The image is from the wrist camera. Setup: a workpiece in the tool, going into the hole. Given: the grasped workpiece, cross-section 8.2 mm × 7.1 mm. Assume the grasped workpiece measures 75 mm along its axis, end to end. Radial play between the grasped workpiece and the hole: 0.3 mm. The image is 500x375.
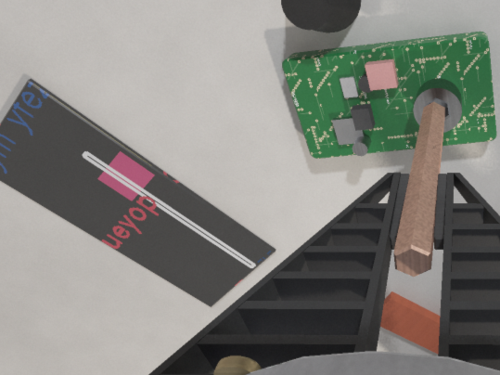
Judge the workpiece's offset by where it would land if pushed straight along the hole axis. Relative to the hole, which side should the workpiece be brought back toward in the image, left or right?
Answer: Right
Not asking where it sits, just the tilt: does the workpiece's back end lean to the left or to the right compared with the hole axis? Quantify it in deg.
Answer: 0.0°
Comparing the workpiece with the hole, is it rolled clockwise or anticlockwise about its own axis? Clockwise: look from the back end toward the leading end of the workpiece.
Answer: Clockwise
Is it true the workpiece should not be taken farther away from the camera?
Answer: No
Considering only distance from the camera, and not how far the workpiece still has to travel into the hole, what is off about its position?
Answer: It is too close to the camera
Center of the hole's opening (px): (437, 111)
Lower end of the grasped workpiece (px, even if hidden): (434, 112)
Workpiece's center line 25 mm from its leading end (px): (429, 145)
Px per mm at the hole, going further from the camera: 2.6
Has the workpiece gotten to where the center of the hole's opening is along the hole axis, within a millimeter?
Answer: No
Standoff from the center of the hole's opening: 9.4 mm
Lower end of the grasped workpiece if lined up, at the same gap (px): (436, 121)
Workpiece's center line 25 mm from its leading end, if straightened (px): (429, 145)
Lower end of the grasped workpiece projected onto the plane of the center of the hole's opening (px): (435, 102)
